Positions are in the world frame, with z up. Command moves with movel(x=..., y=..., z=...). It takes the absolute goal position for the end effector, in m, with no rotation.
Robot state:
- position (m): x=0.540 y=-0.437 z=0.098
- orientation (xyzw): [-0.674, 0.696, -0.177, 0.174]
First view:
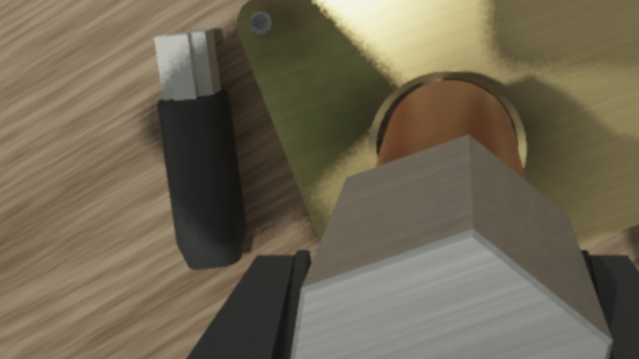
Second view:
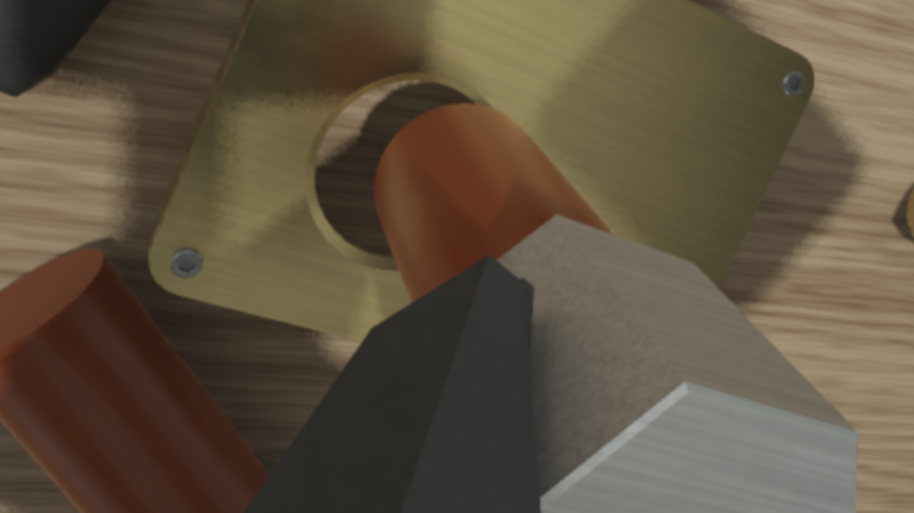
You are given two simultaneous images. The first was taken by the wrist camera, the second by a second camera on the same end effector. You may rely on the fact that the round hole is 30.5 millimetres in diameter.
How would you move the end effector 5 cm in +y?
movel(x=0.540, y=-0.387, z=0.098)

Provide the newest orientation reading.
[-0.674, 0.696, -0.177, 0.174]
